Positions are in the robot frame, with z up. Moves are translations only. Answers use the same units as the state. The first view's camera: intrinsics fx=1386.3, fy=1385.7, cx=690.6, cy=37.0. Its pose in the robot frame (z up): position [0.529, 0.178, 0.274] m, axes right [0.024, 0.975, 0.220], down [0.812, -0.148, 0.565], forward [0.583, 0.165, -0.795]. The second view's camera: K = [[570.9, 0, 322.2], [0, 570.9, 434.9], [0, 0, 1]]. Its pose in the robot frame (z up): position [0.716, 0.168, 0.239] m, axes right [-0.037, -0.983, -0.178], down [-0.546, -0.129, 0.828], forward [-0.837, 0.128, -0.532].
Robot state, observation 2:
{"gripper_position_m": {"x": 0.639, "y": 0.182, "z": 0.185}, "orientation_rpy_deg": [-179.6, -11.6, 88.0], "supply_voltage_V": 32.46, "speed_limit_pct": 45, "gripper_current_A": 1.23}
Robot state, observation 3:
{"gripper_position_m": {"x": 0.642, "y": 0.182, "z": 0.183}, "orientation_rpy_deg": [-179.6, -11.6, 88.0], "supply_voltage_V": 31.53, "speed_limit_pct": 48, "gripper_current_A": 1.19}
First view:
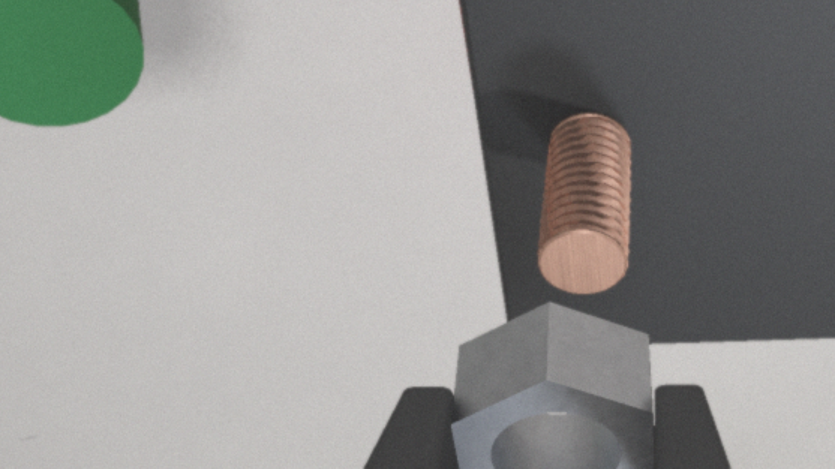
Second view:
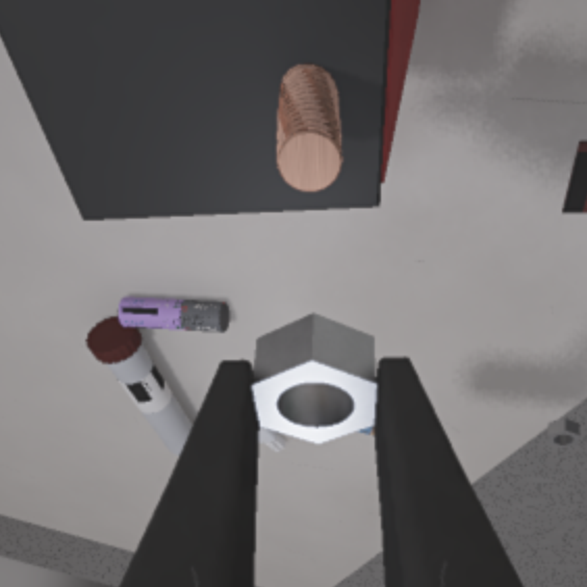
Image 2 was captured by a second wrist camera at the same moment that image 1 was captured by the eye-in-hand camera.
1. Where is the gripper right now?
{"x": 0.642, "y": 0.182, "z": 0.183}
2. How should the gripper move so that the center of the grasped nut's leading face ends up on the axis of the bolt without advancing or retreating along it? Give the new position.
{"x": 0.658, "y": 0.182, "z": 0.183}
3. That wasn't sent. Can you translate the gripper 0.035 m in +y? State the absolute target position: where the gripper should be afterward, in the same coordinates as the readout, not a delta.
{"x": 0.642, "y": 0.217, "z": 0.183}
